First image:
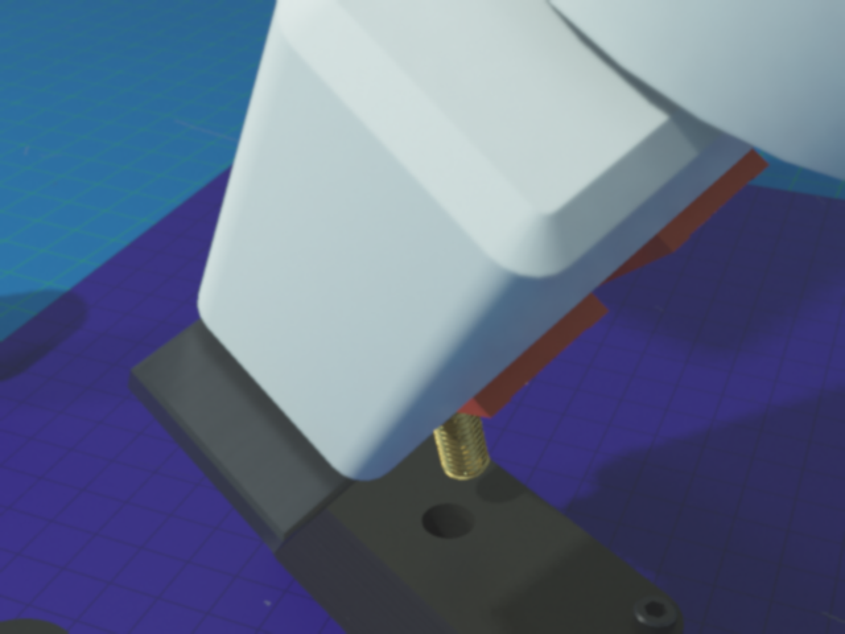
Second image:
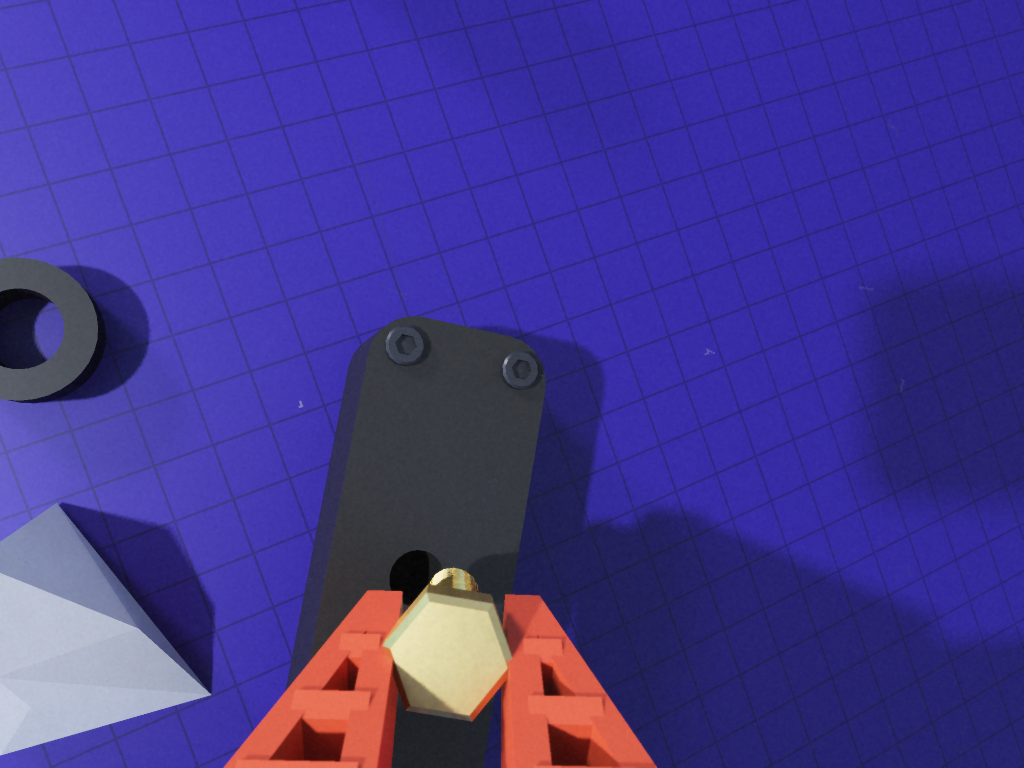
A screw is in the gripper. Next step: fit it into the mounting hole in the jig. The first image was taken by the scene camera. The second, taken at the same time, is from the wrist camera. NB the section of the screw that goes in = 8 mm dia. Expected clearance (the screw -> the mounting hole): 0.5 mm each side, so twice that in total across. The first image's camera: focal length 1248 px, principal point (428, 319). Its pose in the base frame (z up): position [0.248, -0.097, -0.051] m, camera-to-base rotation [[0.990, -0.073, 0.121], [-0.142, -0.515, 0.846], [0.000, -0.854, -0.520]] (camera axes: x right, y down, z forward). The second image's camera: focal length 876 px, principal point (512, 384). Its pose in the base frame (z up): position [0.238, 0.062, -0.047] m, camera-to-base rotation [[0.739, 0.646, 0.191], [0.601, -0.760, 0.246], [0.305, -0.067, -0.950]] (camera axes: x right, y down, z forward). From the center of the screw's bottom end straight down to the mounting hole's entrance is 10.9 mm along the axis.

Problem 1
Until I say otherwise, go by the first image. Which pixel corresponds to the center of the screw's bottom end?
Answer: (466, 462)
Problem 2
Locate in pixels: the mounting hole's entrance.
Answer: (448, 520)
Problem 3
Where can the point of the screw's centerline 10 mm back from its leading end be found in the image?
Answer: (456, 421)
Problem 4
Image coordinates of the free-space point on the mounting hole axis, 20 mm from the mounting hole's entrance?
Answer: (449, 424)
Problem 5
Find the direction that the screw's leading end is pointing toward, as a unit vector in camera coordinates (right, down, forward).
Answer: [0.17, 0.73, 0.66]
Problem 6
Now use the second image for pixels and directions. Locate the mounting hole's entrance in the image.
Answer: (416, 578)
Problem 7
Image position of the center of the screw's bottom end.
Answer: (452, 593)
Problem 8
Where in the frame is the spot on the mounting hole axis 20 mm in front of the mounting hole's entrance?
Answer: (445, 598)
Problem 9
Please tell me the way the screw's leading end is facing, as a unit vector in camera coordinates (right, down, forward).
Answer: [-0.06, 0.07, 1.00]
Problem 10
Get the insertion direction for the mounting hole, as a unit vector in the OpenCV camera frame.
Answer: [-0.30, 0.07, 0.95]
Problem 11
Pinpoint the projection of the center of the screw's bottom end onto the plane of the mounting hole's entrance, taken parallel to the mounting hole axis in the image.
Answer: (436, 582)
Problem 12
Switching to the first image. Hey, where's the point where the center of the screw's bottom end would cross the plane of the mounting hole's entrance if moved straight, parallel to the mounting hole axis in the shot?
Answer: (465, 513)
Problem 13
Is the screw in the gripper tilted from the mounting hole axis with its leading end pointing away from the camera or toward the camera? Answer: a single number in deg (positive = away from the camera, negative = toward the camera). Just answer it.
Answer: +11
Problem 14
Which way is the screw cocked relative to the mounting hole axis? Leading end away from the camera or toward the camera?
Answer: Away
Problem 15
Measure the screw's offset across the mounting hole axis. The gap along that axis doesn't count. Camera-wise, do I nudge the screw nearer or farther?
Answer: nearer
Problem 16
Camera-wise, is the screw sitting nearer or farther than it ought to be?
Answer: farther
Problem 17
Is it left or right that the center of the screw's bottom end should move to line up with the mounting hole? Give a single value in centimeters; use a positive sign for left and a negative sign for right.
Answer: +0.28
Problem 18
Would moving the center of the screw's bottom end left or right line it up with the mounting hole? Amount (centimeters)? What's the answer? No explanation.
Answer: 0.28 cm left
